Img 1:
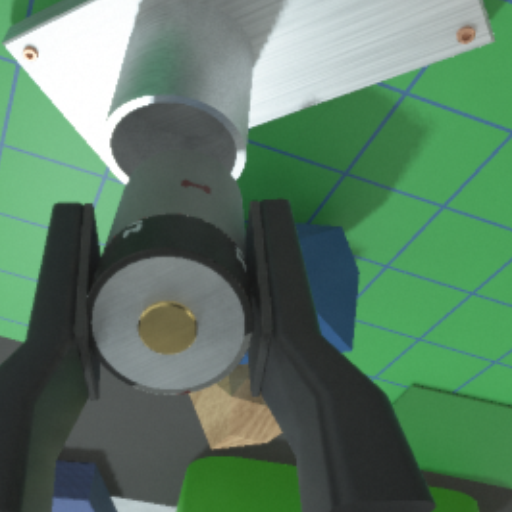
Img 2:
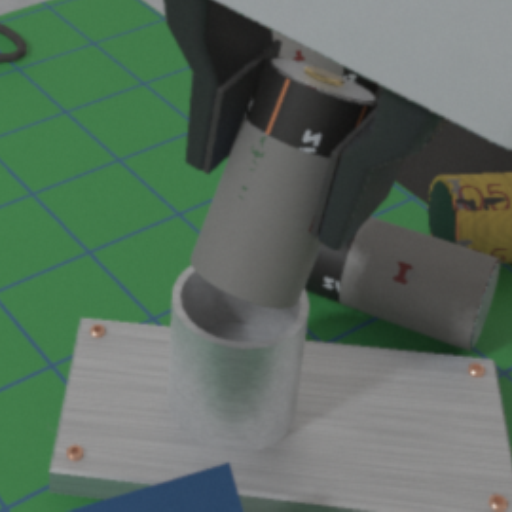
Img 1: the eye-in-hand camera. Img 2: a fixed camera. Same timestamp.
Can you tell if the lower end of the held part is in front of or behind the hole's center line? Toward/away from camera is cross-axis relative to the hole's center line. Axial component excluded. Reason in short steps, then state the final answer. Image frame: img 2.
Img 2: tip at (243, 280), hole at (240, 299)
Img 1: tip at (181, 206), hole at (173, 152)
Let g be the gap along the axis, d the offset away from img 2's camera, and s the offset to the right in img 2
s ≈ 0.4 mm
In img 2 it looks 4.3 mm out along the axis: 0.74 g + 0.68 d = 4.3
In img 1 it looks 11.2 mm out along the axis: 0.69 g - 0.57 d - 0.44 s = 11.2
Solving: g = 11.4 mm, d = -6.1 mm
Answer: in front

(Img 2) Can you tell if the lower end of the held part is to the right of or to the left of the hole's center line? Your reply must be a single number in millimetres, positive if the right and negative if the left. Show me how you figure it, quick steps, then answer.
Tip at (243, 280), hole at (240, 299)
Gap along the axis ≈ 11.4 mm
Pushed straight in, it lands at (240, 317)
Its miss has a component of 1.9 px to the right
Scale that way ≈ 4.32 px/mm
Offset = 1.9 / 4.32 = 0.4 mm
Answer: 0.4

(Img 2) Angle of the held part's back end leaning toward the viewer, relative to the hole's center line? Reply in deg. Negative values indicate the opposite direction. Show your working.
If it were straight, the held part would be seen about 48° from end-on
It's seen about 70° from end-on
Its back end leans 70 - 48 = 22° away from the viewer, so its tip points toward the viewer
Answer: -22

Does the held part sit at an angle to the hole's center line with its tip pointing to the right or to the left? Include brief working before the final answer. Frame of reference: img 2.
Tip at (243, 280)
50 mm back along its center line: (323, 78)
If it were straight, that would be at (259, 98)
The difference has a component of 64.4 px to the right
At about 4.78 px/mm, that's 64.4 / 4.78 = 13.5 mm
Its back end leans asin(13.5 / 50) = 16° that way, so its tip points to the left
Answer: left
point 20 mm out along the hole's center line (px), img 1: (160, 219)
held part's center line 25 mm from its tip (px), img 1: (176, 256)
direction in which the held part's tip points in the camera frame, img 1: [0.04, -0.38, 0.92]
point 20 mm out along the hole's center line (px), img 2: (245, 234)
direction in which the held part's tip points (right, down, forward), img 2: [-0.31, 0.92, 0.23]
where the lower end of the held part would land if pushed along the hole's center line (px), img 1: (187, 169)
